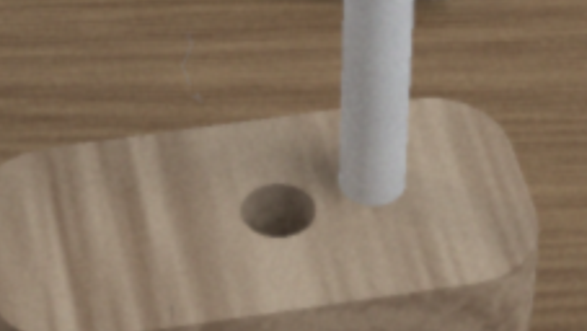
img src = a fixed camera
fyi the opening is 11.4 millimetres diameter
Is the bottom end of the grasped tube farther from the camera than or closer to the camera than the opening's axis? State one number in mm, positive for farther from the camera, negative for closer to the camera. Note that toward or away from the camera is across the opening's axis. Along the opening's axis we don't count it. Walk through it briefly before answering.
Tip at (372, 182), opening at (278, 210)
Gap along the axis ≈ 0.1 mm
Pushed straight in, it lands at (372, 182)
Its miss has a component of 29.8 px farther from the camera
Scale that way ≈ 4.73 px/mm
Offset = 29.8 / 4.73 = 6.3 mm
So: +6.3

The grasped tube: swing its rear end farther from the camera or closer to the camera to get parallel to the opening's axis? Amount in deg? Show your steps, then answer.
If it were straight, the grasped tube would be seen about 45° from end-on
It's seen about 45° from end-on
Its rear end leans 45 - 45 = 0°
So: 0°
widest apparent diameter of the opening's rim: 75 px
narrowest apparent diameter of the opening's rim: 54 px
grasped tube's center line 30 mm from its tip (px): (377, 34)
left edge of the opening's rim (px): (240, 209)
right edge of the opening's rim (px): (316, 211)
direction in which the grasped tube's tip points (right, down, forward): [-0.02, 0.79, 0.61]
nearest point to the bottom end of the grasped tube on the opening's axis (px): (278, 209)
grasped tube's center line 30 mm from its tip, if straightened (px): (377, 34)
